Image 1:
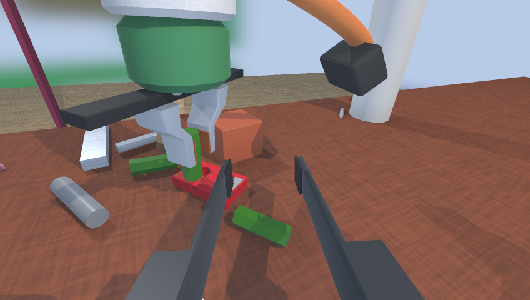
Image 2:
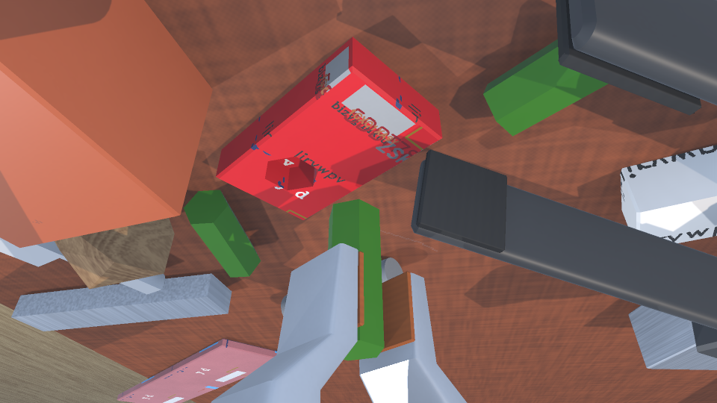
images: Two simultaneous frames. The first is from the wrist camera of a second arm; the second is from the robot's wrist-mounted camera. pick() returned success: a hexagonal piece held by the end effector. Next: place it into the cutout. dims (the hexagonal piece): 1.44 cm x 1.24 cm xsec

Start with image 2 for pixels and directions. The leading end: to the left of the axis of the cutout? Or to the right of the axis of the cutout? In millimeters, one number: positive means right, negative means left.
+17.4

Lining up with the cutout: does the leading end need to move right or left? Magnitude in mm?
Left, 17.4 mm

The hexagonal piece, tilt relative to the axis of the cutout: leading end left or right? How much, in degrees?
0 degrees

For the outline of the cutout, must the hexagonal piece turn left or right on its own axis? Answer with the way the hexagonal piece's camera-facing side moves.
Right

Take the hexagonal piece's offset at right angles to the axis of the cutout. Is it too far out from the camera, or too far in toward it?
Too far out from the camera, 5.5 mm.

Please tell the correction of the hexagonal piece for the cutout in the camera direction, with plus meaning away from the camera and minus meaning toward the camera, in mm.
-5.5 mm

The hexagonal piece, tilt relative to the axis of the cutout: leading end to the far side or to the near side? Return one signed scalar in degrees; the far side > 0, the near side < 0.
+1

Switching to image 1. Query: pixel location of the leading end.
(193, 176)

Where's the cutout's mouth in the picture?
(202, 171)

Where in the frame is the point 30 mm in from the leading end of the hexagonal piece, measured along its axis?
(189, 140)

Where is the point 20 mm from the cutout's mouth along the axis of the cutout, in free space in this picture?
(200, 150)

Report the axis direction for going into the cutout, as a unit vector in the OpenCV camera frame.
[-0.05, 0.87, 0.49]

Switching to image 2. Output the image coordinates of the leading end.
(353, 214)

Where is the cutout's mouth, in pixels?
(291, 174)

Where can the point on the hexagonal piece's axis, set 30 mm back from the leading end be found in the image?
(353, 320)

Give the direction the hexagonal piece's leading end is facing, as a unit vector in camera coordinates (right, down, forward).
[0.00, -0.81, 0.58]

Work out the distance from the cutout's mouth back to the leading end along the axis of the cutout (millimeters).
8.2 mm

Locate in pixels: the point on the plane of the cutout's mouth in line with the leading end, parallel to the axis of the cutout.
(354, 189)

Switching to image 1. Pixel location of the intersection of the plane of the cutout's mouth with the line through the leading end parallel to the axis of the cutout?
(194, 184)

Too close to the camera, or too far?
Too close.
